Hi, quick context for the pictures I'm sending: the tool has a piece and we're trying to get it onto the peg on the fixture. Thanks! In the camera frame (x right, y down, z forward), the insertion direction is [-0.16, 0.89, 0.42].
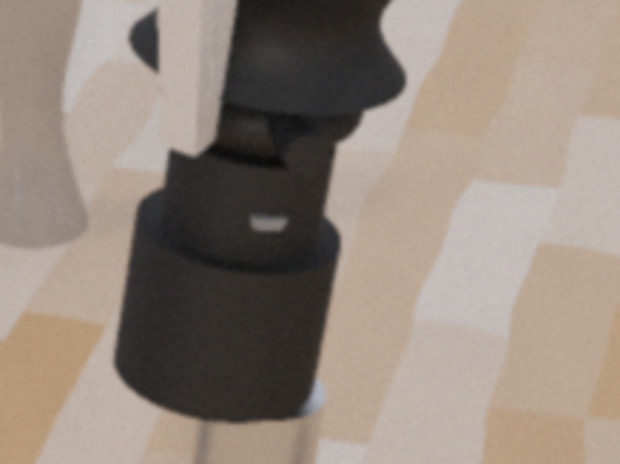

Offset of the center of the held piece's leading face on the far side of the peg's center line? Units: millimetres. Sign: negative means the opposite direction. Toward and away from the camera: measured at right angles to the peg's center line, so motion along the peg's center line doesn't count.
-0.5
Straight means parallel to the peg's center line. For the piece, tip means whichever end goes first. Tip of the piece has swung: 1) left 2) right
1
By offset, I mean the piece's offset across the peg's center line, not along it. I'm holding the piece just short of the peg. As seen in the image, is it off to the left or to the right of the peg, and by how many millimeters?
To the left, 6.2 mm
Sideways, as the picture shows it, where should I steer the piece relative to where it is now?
Further right
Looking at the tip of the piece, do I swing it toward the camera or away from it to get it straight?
Away
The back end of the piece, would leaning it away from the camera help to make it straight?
No
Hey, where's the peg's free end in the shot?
(264, 387)
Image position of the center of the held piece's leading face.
(213, 373)
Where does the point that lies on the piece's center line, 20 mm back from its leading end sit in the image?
(239, 223)
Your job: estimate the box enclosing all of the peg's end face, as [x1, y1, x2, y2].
[202, 356, 325, 420]
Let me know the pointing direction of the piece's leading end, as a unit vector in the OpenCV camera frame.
[-0.19, 0.90, 0.39]
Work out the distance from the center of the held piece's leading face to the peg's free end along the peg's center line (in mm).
1.4
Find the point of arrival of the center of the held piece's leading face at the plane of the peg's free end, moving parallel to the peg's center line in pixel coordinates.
(212, 383)
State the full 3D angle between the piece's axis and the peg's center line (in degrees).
2
